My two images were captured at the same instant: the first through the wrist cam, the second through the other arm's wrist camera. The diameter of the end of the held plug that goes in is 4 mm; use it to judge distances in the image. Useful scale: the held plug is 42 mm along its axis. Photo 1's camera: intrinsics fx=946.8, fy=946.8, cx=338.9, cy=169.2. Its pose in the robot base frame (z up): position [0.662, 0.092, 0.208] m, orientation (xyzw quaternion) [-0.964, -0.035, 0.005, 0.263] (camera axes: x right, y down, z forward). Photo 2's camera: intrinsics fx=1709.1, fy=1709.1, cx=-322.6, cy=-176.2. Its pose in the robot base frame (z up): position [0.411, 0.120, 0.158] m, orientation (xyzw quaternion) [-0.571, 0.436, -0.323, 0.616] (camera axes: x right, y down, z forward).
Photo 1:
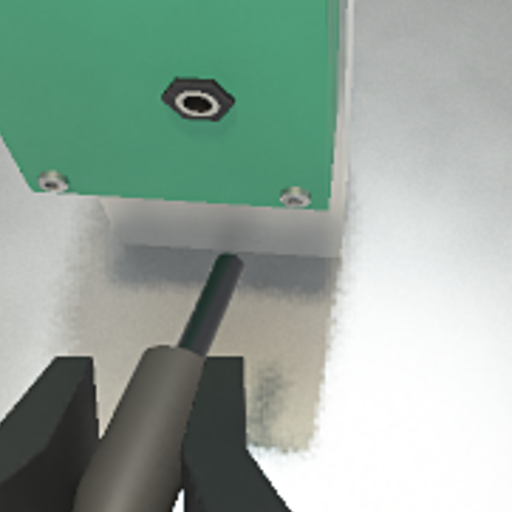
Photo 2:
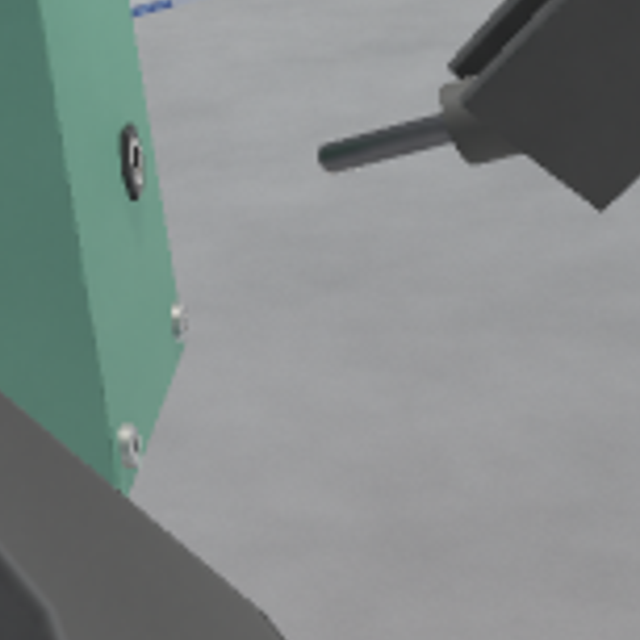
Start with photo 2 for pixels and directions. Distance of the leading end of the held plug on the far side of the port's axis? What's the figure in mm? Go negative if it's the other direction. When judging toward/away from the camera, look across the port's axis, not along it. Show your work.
Photo 2: tip at [322, 160], port at [137, 161]
Photo 1: tip at [232, 260], port at [197, 104]
Let g be the gap along the axis, d the offset away from photo 2's camera, and s the offset downward in photo 2
s ≈ 1.2 mm
In photo 2 it looks 23.4 mm out along the axis: 0.98 g + 0.2 d = 23.4
In photo 1 it looks 8.0 mm across the axis (right is positive): 1.0 d - 0.05 s = 8.0
Solving: g = 22.2 mm, d = 8.1 mm
Final answer: 8.1
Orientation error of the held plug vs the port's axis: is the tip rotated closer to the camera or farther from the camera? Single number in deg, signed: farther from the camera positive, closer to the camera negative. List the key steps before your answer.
If it were straight, the held plug would be seen about 84° from end-on
It's seen about 70° from end-on
Its back end leans 84 - 70 = 14° closer to the camera, so its tip points farther from the camera
Final answer: 14
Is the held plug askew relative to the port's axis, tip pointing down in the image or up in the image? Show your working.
Tip at [322, 160]
10 mm back along its center line: [396, 141]
If it were straight, that would be at [404, 156]
The difference has a component of 15.5 px up in the image
At about 8.01 px/mm, that's 15.5 / 8.01 = 1.9 mm
Its back end leans asin(1.9 / 10) = 11° that way, so its tip points down in the image
Final answer: Down
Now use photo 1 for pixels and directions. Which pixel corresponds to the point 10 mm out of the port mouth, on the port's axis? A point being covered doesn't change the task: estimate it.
[186, 164]
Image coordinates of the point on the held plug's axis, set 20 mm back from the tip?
[176, 386]
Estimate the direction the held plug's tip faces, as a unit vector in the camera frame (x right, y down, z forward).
[0.25, -0.68, 0.69]
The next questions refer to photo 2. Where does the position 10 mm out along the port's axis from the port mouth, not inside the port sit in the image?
[214, 157]
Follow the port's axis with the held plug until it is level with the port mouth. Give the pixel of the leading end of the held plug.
[150, 170]
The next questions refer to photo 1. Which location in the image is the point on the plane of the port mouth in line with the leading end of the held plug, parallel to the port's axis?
[251, 120]
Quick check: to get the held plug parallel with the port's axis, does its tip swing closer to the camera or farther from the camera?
Closer
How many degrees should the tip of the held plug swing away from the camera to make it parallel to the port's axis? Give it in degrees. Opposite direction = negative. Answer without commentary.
-13
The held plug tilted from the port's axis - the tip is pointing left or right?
Right
